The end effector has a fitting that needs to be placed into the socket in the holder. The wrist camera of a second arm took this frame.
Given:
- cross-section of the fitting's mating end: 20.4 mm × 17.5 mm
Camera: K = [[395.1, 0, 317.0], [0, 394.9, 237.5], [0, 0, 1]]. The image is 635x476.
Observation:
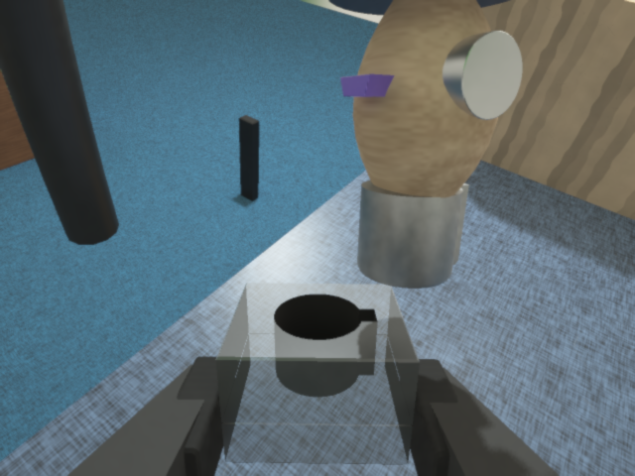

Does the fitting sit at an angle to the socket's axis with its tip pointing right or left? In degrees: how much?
left, 0.4 deg

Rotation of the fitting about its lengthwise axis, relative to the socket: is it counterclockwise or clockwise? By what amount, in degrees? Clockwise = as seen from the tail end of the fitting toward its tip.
counterclockwise, 26.2 deg
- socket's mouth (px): (318,314)
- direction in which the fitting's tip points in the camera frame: [-0.02, 0.95, 0.32]
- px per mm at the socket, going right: 4.9
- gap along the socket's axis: 11.0 mm
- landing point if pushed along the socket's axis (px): (398,319)
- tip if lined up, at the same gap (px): (318,265)
